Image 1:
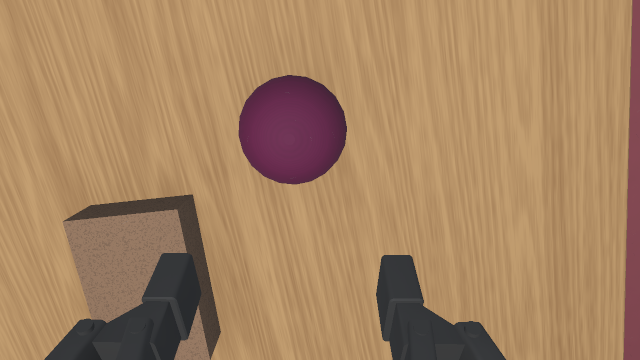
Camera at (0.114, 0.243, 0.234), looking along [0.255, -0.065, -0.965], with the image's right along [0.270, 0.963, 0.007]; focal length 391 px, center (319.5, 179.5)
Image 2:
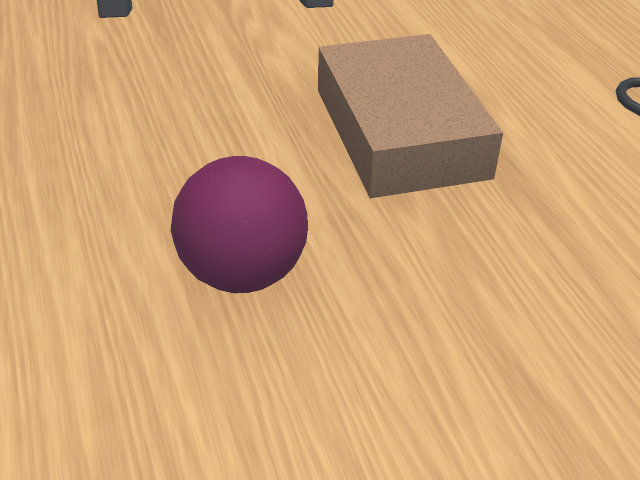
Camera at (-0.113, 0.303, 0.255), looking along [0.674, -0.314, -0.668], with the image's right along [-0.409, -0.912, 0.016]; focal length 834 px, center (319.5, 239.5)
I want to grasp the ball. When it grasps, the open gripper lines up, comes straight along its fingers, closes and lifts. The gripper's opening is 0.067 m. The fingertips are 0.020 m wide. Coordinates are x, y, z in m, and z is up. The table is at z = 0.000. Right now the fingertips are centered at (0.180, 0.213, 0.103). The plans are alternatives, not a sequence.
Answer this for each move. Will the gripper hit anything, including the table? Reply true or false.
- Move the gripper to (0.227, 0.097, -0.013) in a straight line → true
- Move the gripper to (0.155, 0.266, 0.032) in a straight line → true
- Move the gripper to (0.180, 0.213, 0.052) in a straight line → false
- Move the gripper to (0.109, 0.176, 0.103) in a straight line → false
